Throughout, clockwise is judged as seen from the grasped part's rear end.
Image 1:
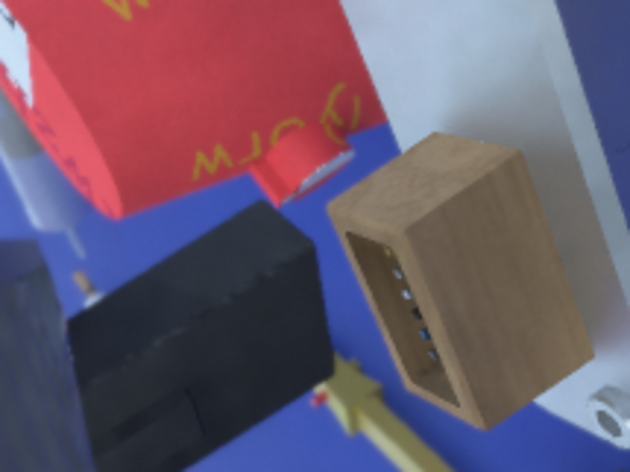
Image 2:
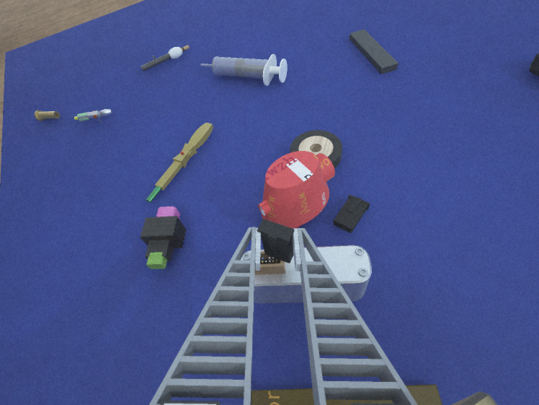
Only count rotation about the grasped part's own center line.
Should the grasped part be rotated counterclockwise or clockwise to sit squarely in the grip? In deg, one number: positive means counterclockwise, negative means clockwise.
25
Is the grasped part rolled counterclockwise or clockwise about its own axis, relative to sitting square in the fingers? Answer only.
Clockwise
